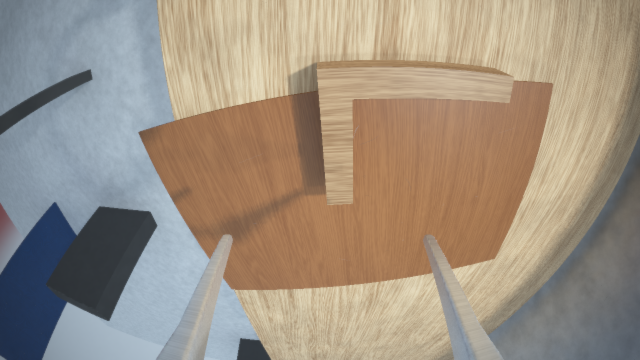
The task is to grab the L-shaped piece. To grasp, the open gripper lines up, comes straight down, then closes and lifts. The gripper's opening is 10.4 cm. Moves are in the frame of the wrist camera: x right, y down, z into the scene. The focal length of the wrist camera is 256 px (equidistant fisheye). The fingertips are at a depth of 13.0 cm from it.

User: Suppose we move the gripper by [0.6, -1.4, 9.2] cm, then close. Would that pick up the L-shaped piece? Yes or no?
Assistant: No
